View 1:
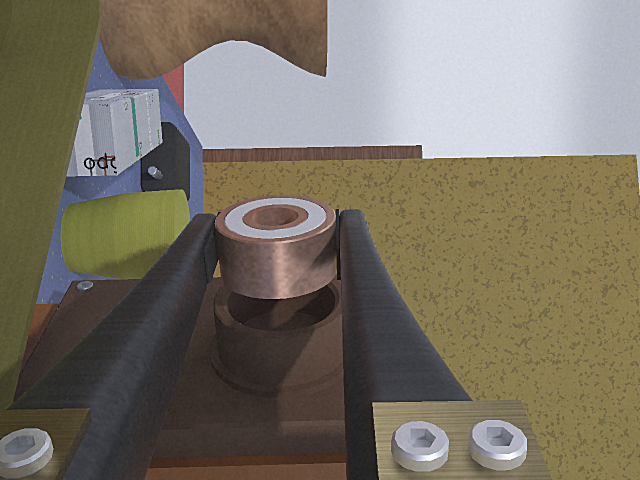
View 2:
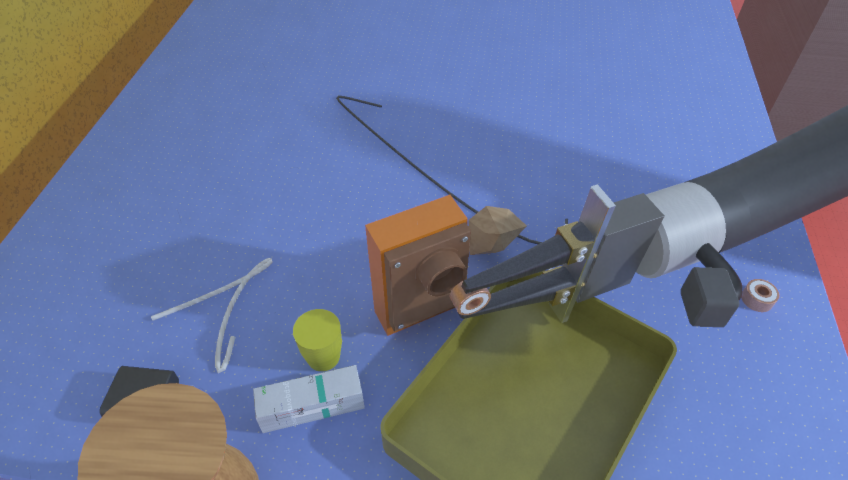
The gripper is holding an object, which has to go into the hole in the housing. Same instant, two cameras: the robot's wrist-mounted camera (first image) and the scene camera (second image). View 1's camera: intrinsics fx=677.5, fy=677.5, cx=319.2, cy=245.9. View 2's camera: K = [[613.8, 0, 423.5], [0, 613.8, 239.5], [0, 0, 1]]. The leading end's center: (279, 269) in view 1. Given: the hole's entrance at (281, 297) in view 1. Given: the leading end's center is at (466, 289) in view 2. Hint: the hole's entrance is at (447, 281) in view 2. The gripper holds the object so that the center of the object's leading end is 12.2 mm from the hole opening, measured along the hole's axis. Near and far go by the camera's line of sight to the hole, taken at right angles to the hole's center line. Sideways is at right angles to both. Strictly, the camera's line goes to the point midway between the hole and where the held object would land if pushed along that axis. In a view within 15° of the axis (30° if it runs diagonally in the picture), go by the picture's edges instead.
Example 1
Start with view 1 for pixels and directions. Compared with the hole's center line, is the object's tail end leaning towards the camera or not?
No

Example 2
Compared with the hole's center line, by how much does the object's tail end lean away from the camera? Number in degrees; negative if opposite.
3

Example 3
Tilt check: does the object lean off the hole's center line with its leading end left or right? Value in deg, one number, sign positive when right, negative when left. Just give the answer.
1

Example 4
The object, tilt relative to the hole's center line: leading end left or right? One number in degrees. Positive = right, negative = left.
1

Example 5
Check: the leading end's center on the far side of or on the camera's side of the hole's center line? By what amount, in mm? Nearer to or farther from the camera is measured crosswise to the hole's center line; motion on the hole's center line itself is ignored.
Camera's side, 8 mm

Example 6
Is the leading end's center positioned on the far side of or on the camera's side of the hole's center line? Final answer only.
Camera's side
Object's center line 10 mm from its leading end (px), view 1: (276, 227)
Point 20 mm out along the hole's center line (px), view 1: (277, 220)
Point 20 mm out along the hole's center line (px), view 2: (461, 302)
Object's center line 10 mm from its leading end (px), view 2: (472, 300)
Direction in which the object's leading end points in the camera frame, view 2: [-0.40, -0.71, 0.57]
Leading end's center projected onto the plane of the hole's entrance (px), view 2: (457, 276)
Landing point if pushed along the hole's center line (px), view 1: (281, 316)
